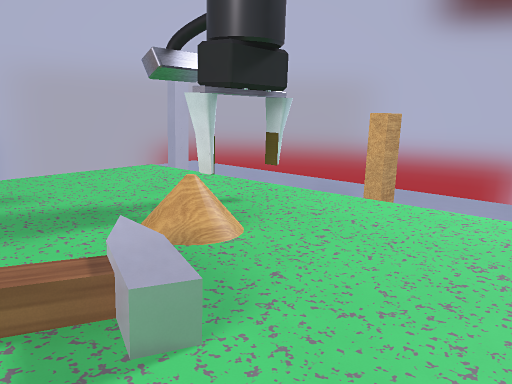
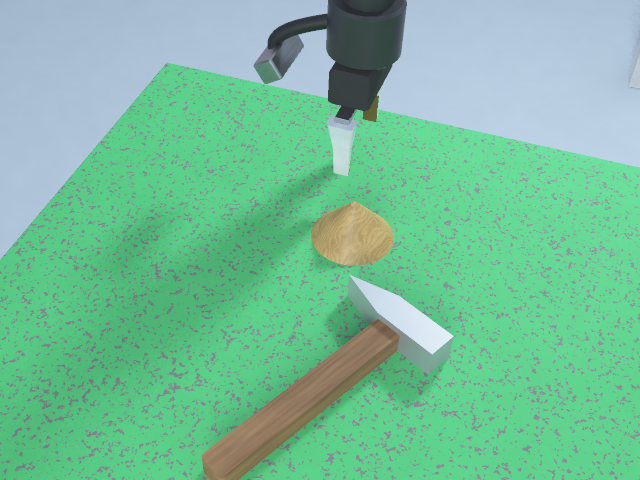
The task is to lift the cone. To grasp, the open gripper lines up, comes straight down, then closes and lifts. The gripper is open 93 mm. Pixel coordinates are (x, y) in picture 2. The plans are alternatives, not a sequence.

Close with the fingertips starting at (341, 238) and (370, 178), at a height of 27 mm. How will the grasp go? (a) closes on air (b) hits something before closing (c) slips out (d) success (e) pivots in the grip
c

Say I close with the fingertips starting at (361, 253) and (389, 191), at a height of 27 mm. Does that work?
No.
